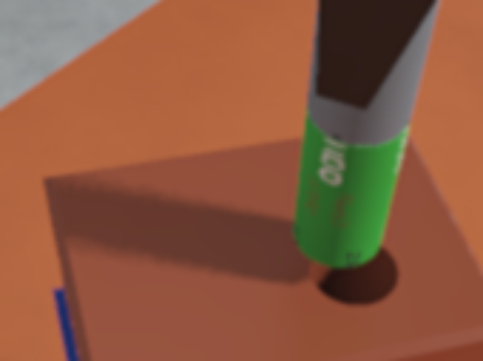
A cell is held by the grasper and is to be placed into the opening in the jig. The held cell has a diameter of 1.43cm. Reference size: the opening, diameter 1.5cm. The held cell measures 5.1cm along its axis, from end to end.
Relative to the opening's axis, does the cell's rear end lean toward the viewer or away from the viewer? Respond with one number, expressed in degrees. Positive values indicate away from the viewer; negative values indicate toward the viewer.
-5.1
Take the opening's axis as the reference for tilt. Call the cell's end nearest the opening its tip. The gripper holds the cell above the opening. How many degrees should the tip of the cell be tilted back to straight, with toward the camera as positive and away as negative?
+5.1°
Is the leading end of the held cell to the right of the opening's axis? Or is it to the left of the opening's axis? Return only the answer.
Left
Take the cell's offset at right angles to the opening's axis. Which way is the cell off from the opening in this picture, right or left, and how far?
Left, 3.8 mm
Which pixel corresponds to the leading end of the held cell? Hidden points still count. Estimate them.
(337, 232)
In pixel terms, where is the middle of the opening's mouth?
(354, 270)
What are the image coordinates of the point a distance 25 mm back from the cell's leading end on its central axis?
(356, 123)
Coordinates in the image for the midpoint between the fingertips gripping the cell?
(359, 35)
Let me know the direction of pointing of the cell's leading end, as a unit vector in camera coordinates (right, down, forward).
[-0.06, 0.52, 0.85]
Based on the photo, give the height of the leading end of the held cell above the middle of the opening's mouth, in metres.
0.0076 m
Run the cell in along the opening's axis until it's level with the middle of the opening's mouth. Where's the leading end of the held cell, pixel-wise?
(331, 262)
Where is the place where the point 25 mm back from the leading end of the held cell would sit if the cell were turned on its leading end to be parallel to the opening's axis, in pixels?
(358, 112)
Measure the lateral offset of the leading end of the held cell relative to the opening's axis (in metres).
0.0039 m
